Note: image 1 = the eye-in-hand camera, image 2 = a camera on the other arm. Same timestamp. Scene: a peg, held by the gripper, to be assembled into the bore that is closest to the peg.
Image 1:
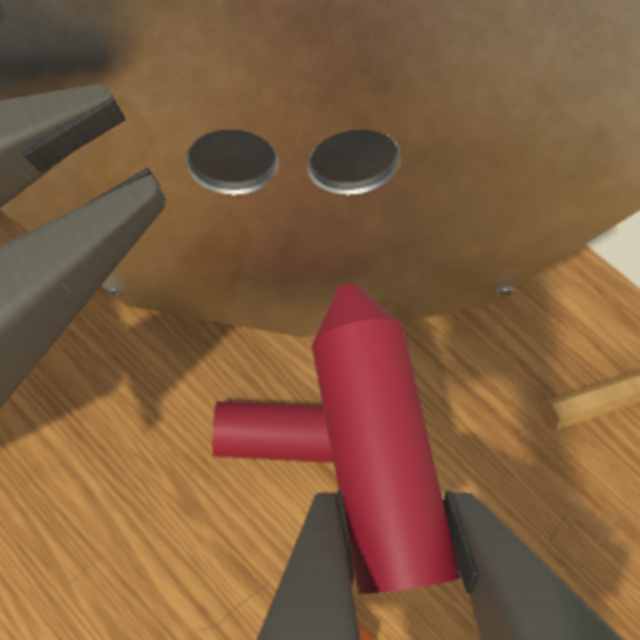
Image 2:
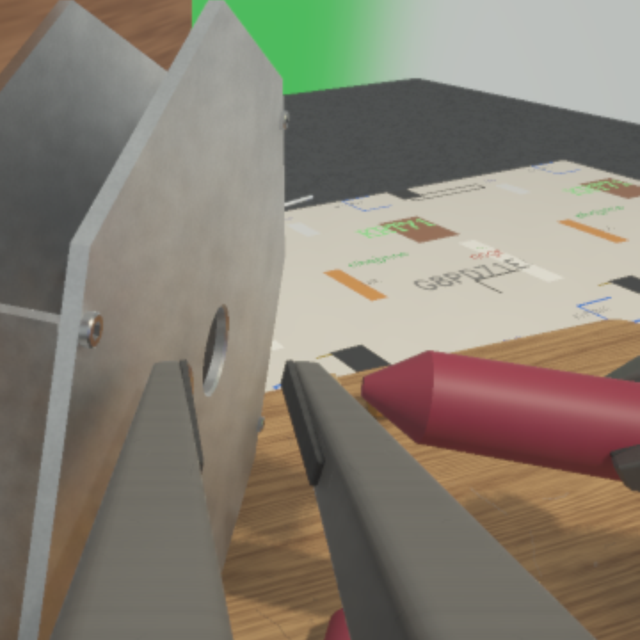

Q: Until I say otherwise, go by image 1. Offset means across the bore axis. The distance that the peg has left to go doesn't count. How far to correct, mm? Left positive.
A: -3.8 mm

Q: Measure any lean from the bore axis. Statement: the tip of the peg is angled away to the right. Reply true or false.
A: false

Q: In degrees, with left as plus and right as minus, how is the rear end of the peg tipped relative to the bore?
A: -8.2°

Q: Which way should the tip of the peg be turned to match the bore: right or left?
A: Right

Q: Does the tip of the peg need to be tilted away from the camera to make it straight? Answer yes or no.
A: yes

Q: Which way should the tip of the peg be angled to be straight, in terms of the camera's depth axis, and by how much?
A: Away from the camera, 4.9°

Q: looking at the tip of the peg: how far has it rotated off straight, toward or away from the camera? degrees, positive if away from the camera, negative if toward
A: -4.9°
